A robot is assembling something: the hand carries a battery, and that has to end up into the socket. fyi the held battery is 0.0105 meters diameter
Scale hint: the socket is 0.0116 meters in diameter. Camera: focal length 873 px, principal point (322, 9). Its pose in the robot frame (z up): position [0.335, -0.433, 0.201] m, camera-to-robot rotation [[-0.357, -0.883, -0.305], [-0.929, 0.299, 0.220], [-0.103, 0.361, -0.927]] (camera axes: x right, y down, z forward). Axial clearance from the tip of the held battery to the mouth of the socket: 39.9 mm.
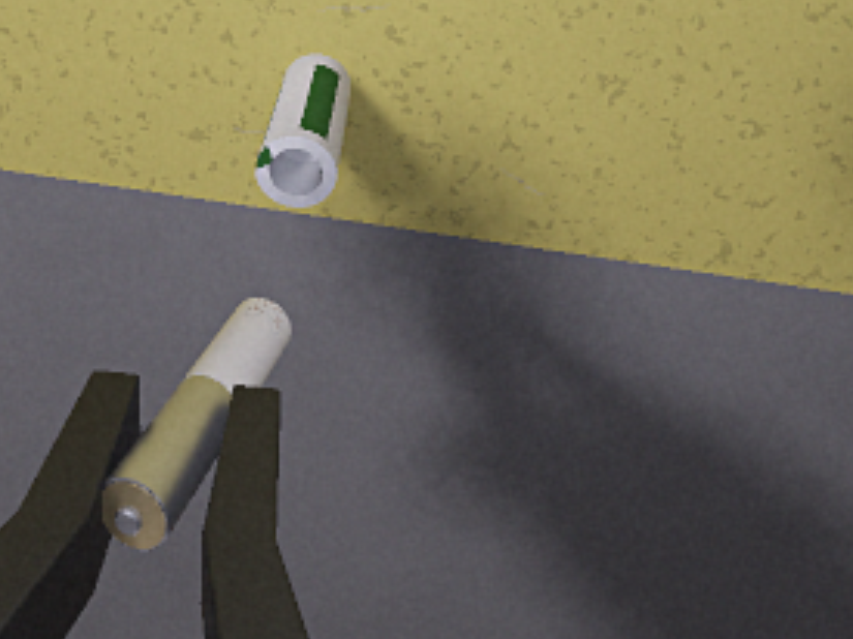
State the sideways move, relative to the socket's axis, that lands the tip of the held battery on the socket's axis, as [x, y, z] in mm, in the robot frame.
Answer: [5.1, -2.4, 0.0]
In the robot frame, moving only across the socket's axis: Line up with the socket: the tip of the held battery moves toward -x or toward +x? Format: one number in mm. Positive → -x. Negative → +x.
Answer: -5
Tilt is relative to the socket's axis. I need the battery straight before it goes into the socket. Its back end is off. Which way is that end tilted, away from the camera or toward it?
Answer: Toward the camera.
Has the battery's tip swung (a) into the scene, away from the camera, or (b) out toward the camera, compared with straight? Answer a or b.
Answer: a
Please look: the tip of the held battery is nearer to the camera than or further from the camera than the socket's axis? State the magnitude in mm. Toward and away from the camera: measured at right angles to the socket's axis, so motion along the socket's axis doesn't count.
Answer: 6 mm further
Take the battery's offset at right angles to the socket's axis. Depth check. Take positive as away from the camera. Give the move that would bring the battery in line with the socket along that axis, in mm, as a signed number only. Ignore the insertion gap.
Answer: -6
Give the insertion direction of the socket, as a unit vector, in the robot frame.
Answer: [0.00, 0.00, -1.00]
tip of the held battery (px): (263, 324)
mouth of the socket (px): (295, 172)
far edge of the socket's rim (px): (290, 194)
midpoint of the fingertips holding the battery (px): (185, 417)
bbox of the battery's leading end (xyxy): [236, 297, 290, 350]
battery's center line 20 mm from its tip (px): (213, 396)
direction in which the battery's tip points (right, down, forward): [0.32, -0.22, 0.92]
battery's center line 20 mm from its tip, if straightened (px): (241, 416)
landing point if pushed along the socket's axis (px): (294, 195)
